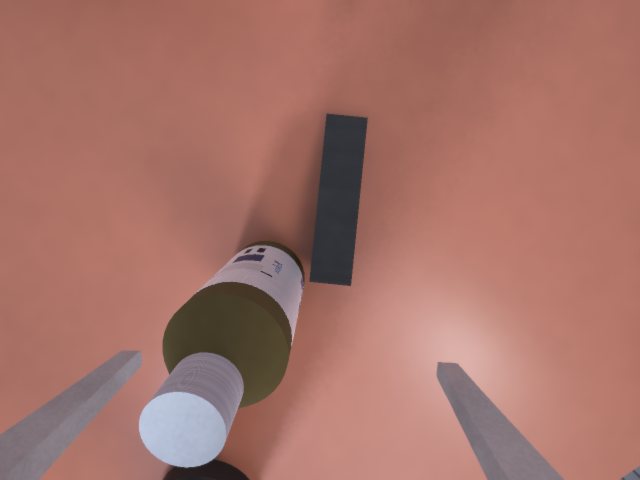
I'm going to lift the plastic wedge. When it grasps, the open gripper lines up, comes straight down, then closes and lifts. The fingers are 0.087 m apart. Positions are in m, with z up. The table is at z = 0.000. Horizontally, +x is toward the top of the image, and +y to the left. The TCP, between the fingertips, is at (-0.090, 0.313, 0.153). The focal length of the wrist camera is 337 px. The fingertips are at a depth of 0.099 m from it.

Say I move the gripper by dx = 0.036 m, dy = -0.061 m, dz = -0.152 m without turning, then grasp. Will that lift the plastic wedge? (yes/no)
no
